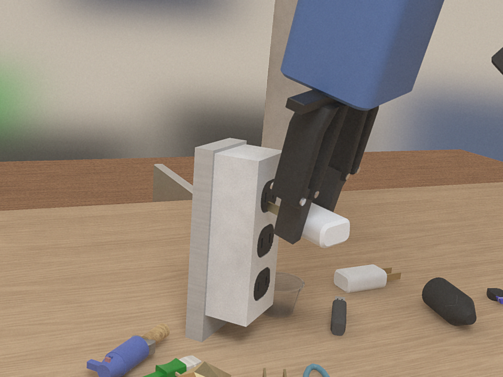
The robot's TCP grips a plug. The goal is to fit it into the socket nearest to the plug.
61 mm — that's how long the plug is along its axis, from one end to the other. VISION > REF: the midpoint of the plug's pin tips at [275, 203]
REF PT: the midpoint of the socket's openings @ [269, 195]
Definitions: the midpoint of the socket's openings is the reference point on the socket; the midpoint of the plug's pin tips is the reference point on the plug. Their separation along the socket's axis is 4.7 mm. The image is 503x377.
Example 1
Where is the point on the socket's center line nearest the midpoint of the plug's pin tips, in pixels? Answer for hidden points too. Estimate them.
[275, 197]
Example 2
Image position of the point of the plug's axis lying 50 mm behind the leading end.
[324, 228]
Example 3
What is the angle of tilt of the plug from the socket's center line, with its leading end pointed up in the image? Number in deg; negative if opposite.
9.9
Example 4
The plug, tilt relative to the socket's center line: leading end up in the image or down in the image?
Up
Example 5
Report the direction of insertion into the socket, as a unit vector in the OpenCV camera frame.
[-0.90, -0.17, 0.41]
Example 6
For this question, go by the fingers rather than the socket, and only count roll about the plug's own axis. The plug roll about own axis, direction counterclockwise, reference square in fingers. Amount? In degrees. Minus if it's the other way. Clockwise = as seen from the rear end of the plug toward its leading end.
-0.2
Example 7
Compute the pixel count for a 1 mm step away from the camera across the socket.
0.6
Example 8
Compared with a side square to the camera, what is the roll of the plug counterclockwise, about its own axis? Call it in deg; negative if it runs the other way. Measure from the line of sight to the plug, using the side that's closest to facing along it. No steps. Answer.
32.5
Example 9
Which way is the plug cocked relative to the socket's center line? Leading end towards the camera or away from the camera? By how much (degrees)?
Away, 26.5°
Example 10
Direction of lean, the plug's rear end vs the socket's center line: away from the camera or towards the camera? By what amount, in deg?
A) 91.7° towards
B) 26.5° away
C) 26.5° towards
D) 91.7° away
C
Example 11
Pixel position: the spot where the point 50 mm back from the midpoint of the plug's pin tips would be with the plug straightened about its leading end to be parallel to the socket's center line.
[346, 218]
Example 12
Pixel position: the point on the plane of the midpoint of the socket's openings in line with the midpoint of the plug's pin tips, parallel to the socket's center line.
[269, 202]
